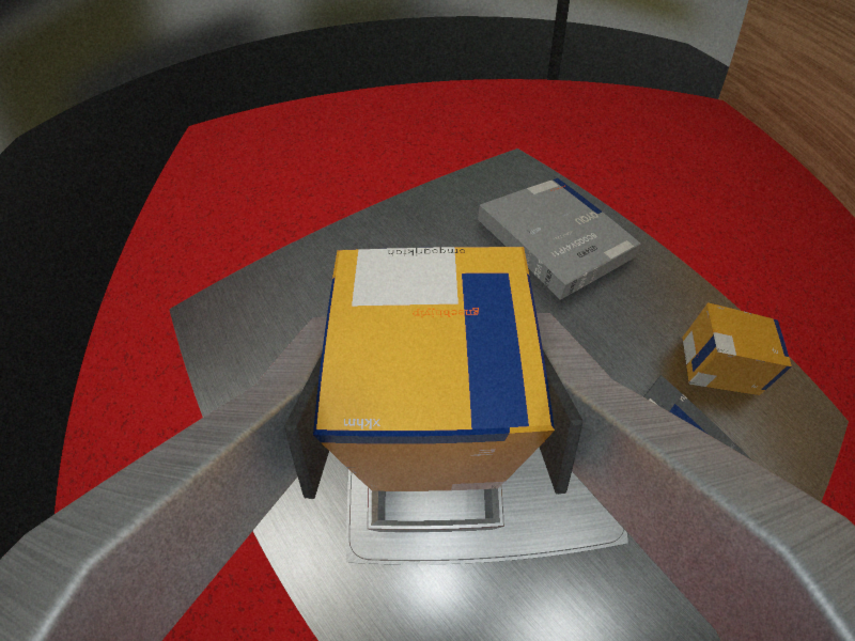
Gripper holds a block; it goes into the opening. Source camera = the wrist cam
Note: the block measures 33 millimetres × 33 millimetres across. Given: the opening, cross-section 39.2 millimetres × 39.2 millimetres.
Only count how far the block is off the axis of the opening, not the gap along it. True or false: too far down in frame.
False
